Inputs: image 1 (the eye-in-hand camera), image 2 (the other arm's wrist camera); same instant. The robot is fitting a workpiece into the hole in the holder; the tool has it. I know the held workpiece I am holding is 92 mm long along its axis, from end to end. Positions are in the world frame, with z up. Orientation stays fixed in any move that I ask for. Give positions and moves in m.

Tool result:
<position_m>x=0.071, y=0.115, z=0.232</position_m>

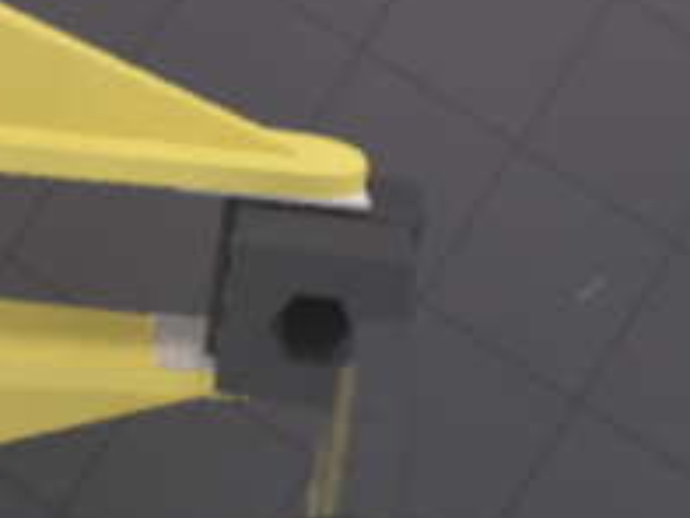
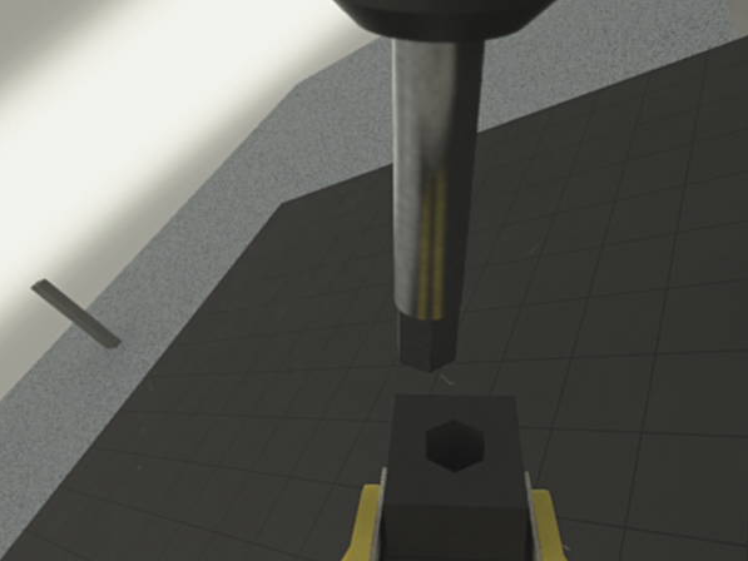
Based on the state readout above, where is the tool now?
x=0.071, y=0.115, z=0.232
